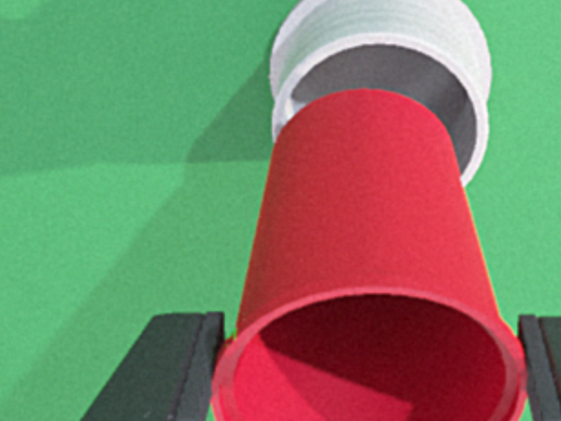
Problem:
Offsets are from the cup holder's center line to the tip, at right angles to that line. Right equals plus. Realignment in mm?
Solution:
2.6 mm
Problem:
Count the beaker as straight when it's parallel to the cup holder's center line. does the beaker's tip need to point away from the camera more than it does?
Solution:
yes
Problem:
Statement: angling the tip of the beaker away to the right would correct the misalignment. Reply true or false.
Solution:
true
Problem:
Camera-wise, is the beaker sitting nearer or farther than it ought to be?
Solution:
farther
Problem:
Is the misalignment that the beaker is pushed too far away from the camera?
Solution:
Yes
